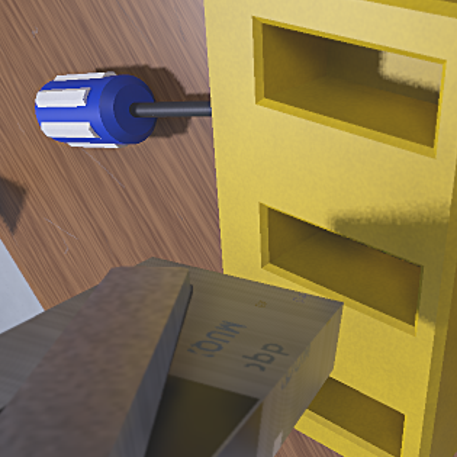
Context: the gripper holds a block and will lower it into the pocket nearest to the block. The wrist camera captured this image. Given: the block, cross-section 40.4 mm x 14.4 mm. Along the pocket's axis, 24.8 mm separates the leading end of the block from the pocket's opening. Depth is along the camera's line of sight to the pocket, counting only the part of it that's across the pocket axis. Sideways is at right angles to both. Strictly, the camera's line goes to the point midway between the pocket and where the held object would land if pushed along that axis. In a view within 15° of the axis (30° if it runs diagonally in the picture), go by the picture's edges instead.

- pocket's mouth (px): [334, 267]
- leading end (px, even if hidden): [243, 311]
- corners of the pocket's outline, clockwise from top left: [263, 208], [417, 269], [411, 329], [265, 265]
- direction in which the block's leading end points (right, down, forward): [0.24, -0.28, 0.93]
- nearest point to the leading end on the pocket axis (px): [259, 319]
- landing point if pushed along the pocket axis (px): [319, 260]

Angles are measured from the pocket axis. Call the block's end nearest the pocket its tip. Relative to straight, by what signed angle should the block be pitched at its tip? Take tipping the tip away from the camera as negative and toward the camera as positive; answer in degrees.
+24°

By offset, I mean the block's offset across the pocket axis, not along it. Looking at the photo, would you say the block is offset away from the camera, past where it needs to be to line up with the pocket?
Yes

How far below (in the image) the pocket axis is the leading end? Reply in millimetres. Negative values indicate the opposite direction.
-3.1

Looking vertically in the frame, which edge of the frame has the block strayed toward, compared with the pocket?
The top edge
